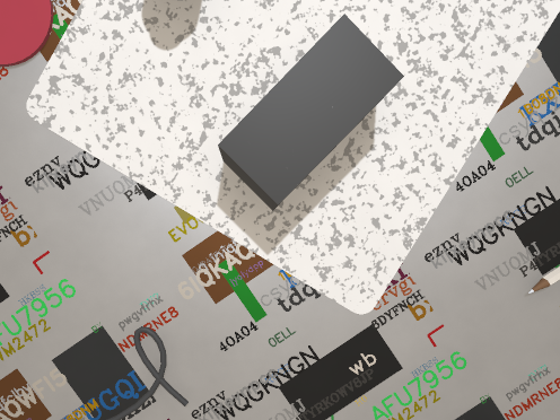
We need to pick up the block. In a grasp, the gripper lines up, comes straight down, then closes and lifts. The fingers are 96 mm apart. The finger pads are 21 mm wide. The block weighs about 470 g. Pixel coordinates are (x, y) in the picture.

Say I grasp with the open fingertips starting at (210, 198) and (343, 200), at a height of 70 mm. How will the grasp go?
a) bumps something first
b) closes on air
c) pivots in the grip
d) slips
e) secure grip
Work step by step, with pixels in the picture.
Way in: clear.
Between the pads: nothing. They close 5 mm short of it.
Answer: b
